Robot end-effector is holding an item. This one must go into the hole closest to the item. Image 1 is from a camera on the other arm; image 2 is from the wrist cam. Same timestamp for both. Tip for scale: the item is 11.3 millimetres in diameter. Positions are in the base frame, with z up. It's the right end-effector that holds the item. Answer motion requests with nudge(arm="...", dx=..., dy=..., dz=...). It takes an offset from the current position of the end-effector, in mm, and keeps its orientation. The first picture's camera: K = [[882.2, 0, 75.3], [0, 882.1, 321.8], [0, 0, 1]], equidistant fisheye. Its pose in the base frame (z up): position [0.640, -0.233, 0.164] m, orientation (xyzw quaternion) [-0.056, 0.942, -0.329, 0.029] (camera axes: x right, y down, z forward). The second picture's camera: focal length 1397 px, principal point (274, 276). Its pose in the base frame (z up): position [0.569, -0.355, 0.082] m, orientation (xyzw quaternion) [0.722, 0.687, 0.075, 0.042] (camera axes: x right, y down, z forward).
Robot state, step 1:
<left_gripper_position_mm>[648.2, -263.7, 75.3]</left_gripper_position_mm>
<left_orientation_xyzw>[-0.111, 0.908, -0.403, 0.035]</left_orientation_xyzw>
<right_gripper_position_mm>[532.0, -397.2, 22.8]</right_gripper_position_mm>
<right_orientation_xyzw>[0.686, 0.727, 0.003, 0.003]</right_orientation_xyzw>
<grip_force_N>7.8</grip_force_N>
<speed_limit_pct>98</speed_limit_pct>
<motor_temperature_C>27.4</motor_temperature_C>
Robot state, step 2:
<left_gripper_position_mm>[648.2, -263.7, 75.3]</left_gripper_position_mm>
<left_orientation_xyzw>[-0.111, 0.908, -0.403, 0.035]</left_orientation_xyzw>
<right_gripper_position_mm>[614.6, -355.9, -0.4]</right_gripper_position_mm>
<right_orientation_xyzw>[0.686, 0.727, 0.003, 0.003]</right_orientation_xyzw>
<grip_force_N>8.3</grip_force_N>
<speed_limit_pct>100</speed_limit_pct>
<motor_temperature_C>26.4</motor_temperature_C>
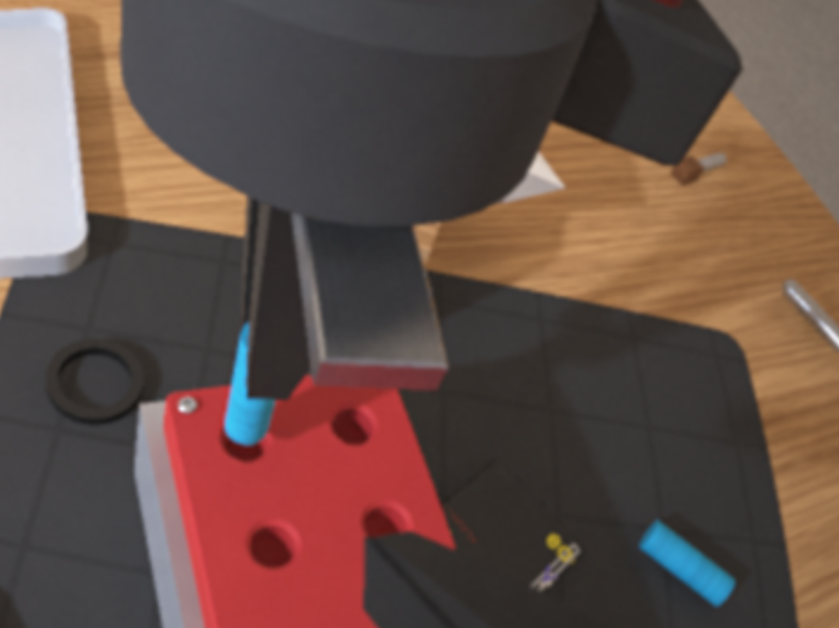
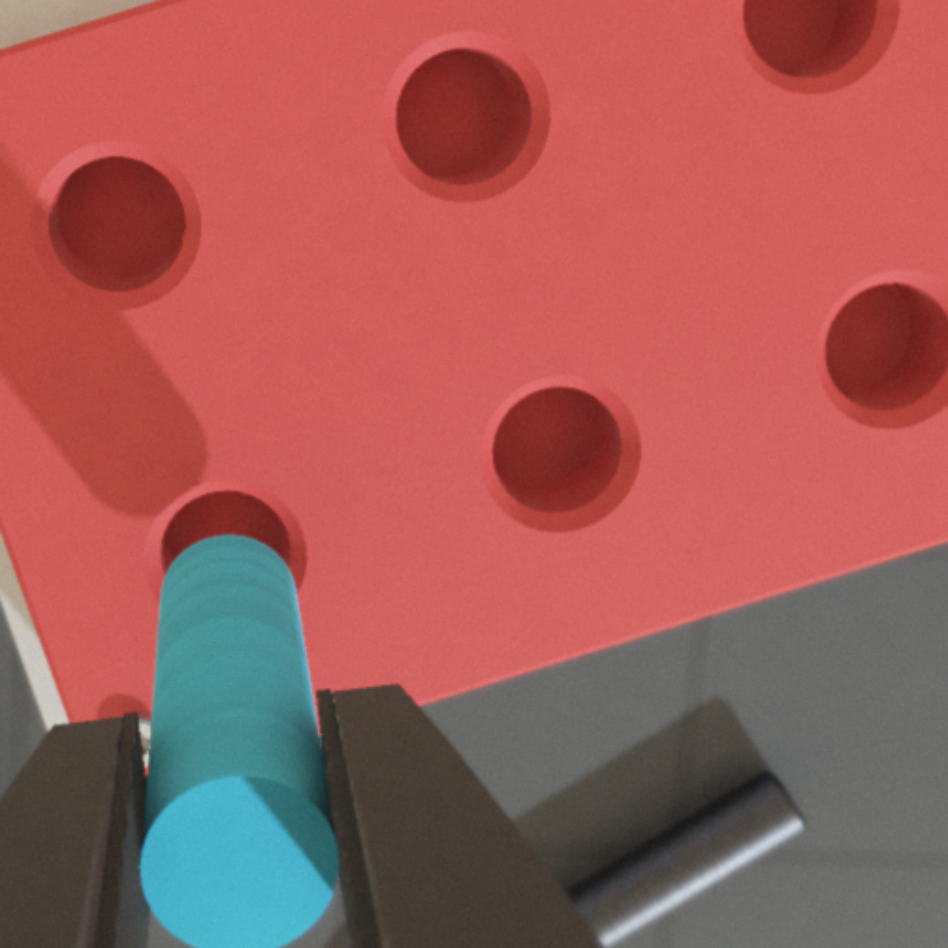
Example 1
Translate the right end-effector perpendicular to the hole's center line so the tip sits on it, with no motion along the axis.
nudge(arm="right", dx=-0.9, dy=-0.1, dz=0.0)

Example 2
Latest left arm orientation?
[-0.111, 0.908, -0.403, 0.035]
